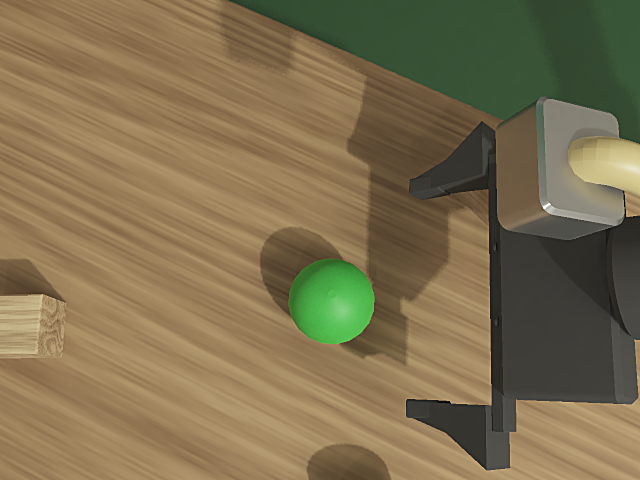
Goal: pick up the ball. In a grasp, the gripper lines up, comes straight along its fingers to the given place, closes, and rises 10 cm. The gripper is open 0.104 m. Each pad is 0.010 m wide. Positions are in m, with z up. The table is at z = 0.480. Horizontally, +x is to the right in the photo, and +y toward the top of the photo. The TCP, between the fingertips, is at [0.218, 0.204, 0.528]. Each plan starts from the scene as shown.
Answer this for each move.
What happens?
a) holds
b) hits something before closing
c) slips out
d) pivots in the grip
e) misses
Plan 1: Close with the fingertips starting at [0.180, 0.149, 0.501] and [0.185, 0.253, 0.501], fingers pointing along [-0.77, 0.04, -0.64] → a
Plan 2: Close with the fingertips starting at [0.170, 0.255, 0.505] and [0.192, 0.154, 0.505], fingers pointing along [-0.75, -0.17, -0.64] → a
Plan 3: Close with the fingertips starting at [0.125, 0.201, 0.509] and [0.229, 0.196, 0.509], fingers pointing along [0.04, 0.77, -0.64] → a
